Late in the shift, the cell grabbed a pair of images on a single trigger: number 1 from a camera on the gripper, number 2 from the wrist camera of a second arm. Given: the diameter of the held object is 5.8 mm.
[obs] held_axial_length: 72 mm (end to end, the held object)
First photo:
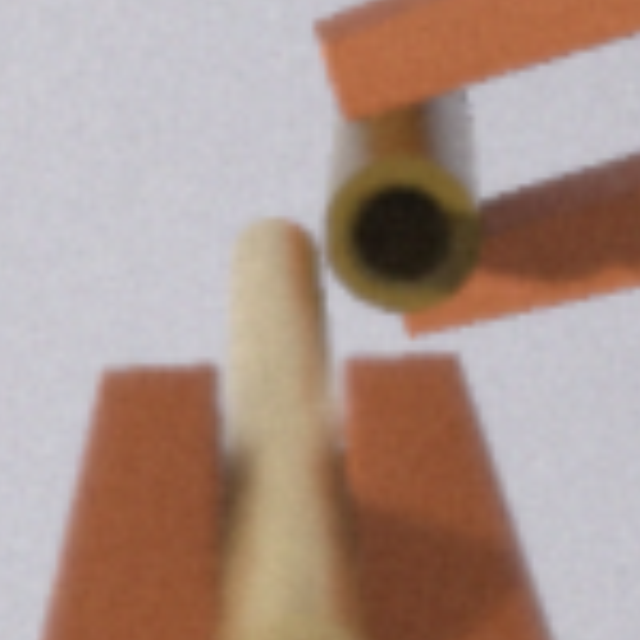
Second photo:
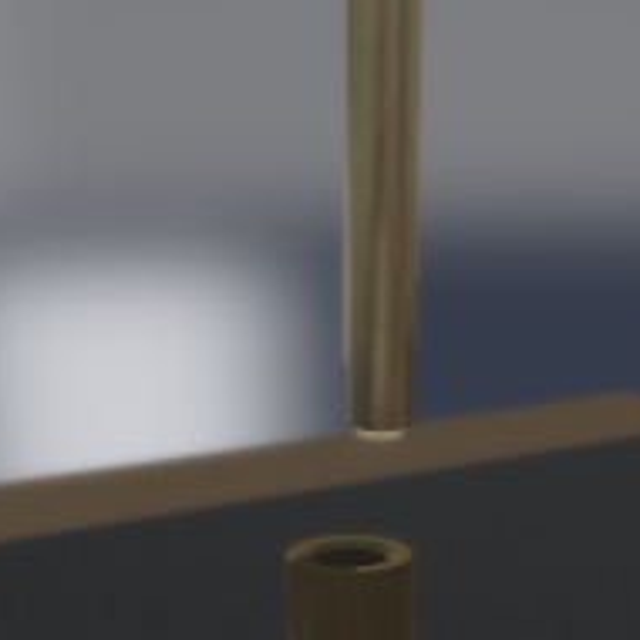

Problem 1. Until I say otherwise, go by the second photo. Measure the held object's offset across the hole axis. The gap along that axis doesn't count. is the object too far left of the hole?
no

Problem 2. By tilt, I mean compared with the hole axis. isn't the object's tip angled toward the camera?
no

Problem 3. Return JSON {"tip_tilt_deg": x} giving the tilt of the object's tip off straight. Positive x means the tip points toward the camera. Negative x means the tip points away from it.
{"tip_tilt_deg": -4}

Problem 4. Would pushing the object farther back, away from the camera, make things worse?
Yes

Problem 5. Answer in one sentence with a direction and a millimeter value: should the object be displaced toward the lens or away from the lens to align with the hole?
It should be displaced 8 mm toward the lens.
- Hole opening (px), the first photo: [402, 236]
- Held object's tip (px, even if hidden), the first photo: [275, 259]
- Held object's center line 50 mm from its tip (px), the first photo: [287, 511]
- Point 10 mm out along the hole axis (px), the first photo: [402, 277]
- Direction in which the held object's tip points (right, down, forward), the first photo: [-0.06, -0.34, 0.94]
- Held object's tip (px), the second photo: [379, 432]
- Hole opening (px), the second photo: [348, 553]
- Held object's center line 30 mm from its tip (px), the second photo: [383, 41]
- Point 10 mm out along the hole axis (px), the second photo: [346, 434]
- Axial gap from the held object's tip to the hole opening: 8 mm
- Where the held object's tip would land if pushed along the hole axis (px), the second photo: [380, 527]
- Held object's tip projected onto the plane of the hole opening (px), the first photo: [281, 225]
